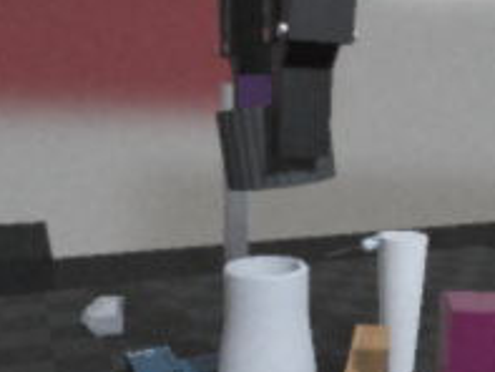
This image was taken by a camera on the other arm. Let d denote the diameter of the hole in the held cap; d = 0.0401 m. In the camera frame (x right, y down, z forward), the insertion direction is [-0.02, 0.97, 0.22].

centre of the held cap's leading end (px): (282,182)
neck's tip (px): (266,266)
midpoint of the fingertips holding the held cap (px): (277,150)
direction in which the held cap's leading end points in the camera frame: [0.11, 0.97, 0.23]
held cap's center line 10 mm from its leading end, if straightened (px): (282,158)
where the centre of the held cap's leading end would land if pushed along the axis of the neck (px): (282,277)
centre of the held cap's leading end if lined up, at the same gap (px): (265,176)
